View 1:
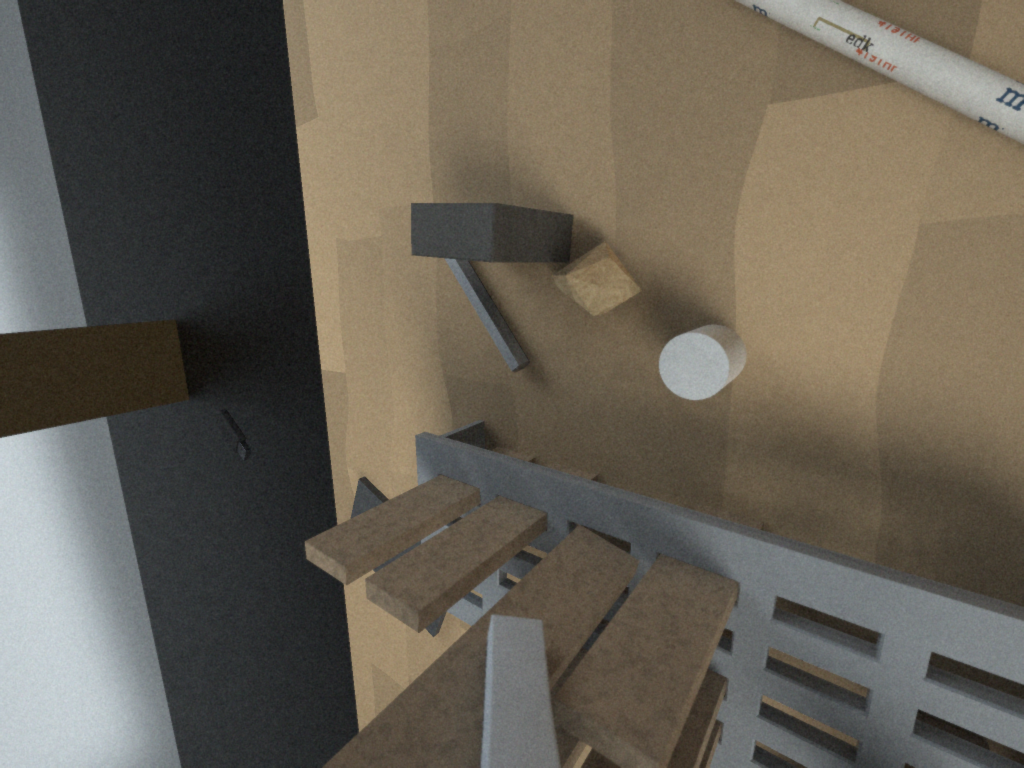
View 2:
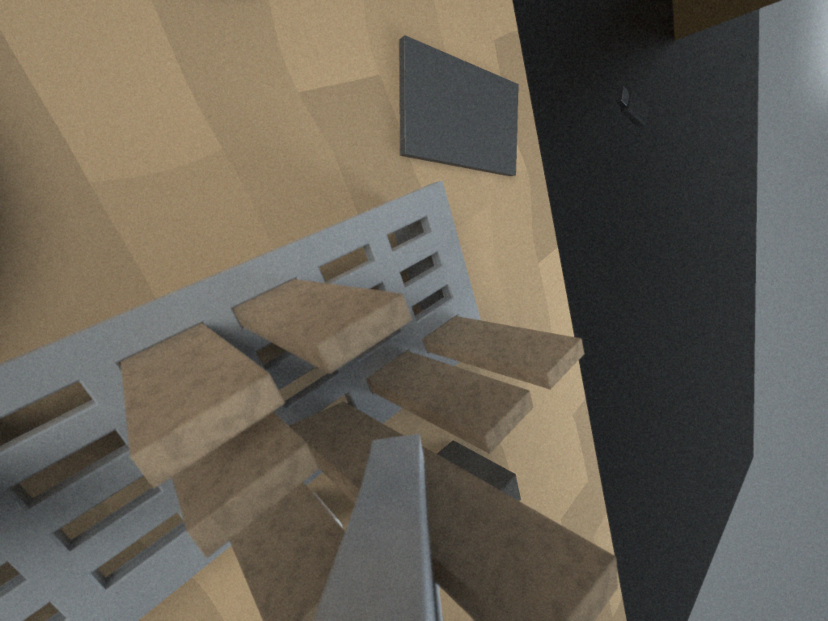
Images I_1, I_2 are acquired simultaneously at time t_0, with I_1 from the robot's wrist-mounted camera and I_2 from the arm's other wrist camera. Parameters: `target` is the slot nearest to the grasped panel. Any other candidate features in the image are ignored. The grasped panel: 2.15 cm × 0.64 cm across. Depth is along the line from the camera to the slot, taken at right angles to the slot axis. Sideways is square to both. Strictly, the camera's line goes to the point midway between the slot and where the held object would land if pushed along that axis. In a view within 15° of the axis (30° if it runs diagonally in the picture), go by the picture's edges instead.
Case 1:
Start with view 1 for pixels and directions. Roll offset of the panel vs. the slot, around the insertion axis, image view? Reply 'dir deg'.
cw 13
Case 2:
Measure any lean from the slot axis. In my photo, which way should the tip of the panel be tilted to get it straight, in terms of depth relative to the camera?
Away from the camera
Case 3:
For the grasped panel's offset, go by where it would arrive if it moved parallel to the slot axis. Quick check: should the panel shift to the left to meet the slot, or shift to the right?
It should shift to the left.
